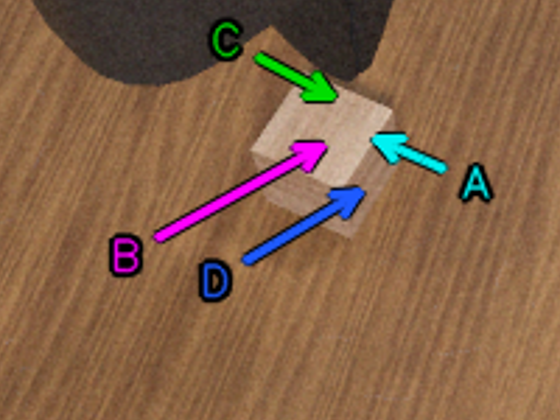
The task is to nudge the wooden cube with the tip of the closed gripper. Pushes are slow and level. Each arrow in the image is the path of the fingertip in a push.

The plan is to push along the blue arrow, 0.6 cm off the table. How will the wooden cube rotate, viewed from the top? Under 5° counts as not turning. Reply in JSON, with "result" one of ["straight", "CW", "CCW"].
{"result": "CCW"}
